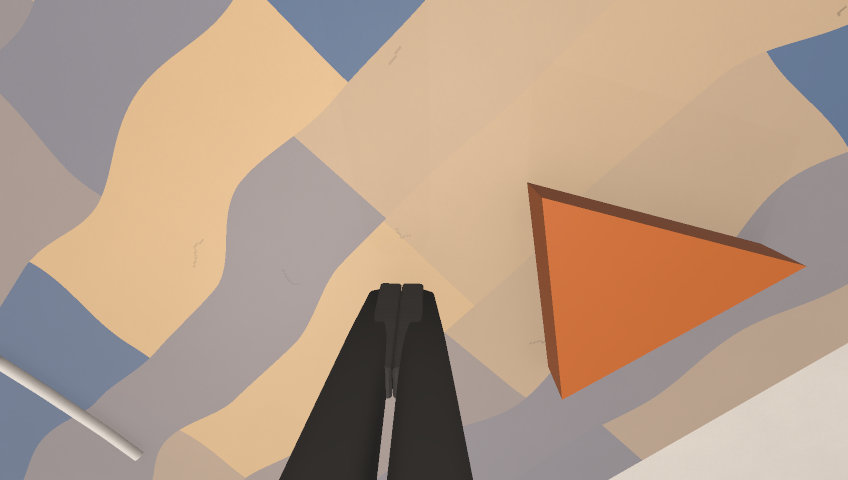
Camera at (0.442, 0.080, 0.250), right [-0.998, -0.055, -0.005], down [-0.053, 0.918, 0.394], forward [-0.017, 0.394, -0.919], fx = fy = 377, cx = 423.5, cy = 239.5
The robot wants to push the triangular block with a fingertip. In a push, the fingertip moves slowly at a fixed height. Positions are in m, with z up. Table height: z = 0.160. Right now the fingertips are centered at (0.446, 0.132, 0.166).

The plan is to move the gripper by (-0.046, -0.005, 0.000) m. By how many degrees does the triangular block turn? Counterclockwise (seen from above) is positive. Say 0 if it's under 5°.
0
